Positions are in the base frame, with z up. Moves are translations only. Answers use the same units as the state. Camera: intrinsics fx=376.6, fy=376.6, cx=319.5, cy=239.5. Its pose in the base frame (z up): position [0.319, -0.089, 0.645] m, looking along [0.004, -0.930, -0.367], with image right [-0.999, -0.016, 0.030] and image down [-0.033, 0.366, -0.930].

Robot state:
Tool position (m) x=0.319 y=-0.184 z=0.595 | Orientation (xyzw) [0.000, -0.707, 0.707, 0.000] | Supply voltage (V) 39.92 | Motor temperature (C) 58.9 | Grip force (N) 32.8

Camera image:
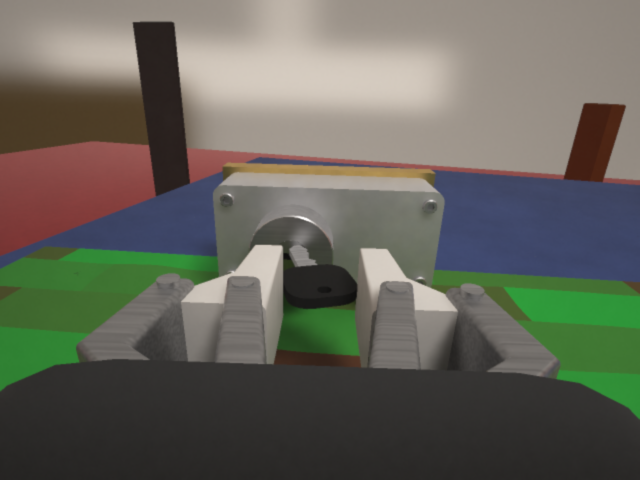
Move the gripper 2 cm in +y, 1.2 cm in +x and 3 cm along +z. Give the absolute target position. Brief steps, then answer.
Now at x=0.319 y=-0.184 z=0.595
Move by x=0.012 y=0.020 z=0.030
x: 0.319 + 0.012 = 0.331
y: -0.184 + 0.020 = -0.164
z: 0.595 + 0.030 = 0.625
Answer: x=0.331 y=-0.164 z=0.625
